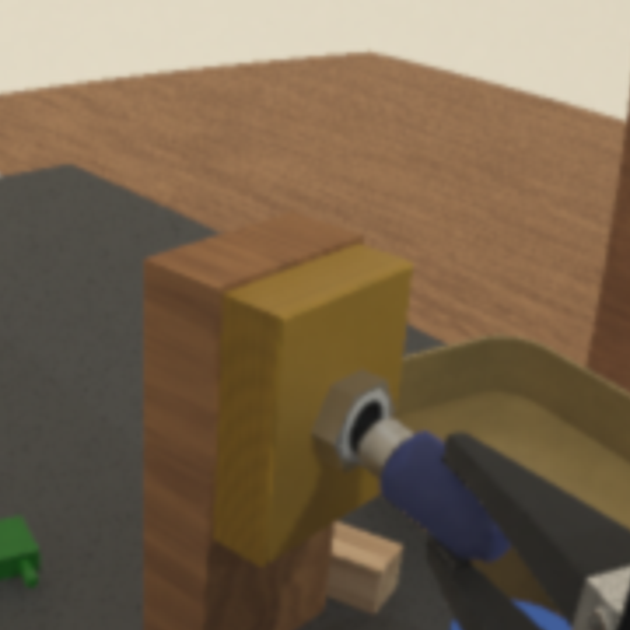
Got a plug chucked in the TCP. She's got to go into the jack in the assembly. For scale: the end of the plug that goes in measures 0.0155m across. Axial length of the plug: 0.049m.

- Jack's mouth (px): (366, 426)
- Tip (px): (372, 438)
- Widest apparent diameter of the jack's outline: 58 px
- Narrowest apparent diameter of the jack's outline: 28 px
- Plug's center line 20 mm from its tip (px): (423, 477)
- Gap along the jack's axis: 2.6 mm
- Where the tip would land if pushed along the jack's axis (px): (364, 435)
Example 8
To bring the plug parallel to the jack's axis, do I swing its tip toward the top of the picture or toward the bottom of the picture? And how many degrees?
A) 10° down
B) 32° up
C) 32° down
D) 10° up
A
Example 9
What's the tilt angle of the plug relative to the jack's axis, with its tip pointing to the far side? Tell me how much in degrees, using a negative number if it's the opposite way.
2
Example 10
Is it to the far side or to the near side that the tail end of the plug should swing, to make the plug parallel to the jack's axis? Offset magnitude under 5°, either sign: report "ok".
ok
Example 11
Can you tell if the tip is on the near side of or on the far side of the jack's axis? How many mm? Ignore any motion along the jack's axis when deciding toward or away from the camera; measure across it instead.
1.4 mm to the far side
